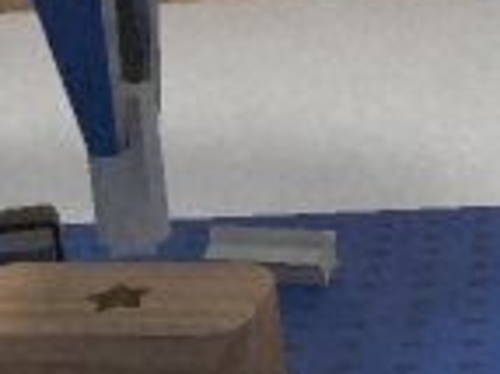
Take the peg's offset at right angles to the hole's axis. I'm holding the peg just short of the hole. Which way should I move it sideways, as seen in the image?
Left.
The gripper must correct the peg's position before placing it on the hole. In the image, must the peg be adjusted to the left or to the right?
To the left
